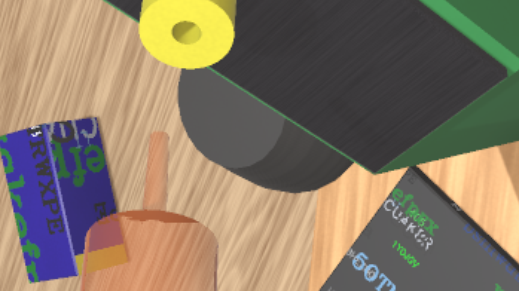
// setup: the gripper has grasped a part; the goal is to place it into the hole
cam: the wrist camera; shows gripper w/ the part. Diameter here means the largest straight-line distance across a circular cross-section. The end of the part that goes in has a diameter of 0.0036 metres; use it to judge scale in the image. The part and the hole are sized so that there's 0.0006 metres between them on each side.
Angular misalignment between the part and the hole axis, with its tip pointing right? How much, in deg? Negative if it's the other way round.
-2.1
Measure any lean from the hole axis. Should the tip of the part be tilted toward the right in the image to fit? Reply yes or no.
yes
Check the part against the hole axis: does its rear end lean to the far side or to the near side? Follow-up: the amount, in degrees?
9.4° to the far side
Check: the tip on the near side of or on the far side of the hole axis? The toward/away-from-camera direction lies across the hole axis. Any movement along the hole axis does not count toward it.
far side
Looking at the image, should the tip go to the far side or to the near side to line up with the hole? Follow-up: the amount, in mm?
3.8 mm to the near side
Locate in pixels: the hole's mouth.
(186, 32)
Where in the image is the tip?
(159, 136)
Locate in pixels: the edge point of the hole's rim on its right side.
(201, 34)
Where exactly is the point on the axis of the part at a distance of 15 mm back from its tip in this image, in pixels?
(153, 222)
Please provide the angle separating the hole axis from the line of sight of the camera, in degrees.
39.8
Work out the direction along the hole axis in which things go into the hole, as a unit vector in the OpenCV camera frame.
[0.01, -0.76, 0.65]
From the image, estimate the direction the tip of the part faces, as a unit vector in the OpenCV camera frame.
[0.00, -0.86, 0.51]
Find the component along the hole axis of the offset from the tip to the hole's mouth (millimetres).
19.9
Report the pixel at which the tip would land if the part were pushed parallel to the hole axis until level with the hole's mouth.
(169, 49)
